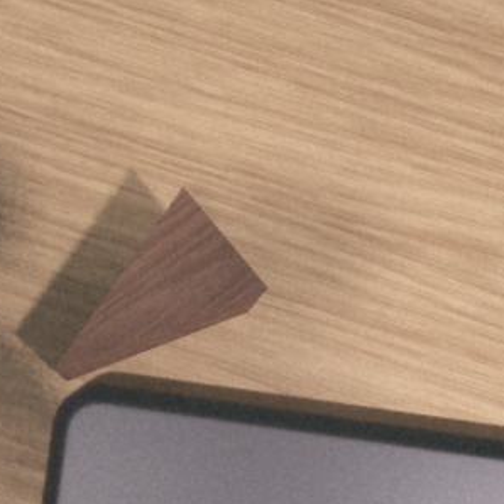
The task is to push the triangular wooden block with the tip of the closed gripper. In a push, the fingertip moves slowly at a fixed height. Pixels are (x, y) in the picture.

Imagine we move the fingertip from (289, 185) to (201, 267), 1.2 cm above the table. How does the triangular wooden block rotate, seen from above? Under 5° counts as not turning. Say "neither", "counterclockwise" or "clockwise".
neither
